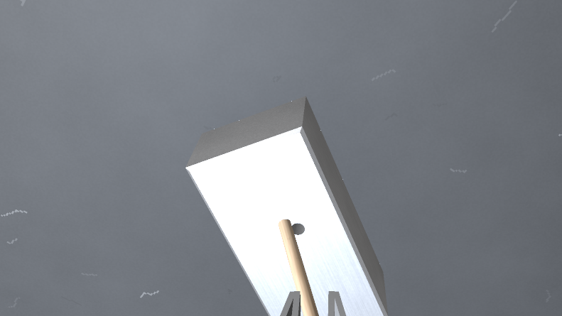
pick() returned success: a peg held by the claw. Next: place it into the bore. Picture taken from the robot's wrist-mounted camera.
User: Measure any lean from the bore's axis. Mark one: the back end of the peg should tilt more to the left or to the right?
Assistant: left

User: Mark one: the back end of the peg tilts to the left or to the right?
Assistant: right

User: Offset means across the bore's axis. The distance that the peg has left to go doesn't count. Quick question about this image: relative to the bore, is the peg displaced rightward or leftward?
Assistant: It's displaced leftward.

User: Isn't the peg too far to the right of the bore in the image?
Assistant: No

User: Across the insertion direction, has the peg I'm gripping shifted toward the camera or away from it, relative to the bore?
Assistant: It has shifted toward the camera.

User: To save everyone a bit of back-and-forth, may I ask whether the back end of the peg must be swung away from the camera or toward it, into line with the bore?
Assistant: Toward

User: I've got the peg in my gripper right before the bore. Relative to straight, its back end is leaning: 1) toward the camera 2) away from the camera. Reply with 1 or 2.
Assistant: 2

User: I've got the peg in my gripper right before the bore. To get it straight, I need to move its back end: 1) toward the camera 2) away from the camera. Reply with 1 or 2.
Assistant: 1
